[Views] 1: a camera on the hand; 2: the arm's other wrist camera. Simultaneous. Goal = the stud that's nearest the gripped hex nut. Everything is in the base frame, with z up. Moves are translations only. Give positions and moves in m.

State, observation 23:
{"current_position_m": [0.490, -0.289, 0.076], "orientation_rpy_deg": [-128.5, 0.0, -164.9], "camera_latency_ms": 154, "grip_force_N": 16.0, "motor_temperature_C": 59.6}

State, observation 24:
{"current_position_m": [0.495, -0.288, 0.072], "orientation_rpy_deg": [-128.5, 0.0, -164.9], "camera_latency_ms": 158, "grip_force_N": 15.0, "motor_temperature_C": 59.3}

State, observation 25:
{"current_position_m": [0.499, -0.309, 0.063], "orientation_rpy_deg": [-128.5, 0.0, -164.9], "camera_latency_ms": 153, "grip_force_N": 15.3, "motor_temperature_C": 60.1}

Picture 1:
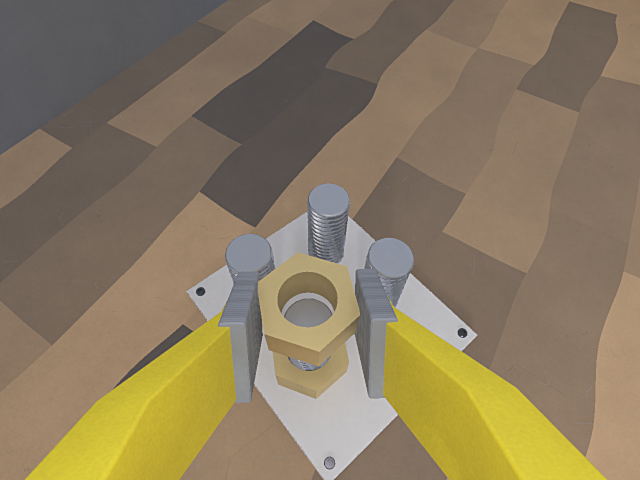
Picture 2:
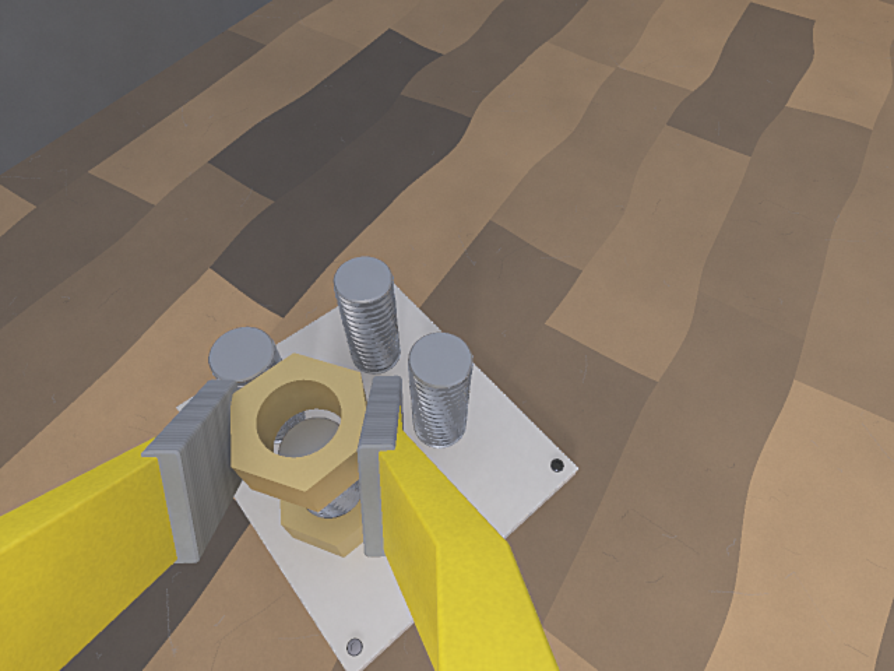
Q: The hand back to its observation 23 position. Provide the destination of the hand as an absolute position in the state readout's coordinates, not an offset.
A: [0.490, -0.289, 0.076]
